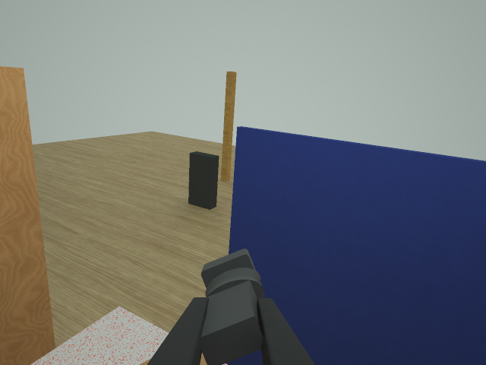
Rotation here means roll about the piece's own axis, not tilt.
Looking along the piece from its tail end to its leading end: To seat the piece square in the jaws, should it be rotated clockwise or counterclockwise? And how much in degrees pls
clockwise, 23°
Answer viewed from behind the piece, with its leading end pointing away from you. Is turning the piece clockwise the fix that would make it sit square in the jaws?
yes
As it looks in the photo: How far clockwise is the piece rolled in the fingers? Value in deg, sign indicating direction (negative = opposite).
-23
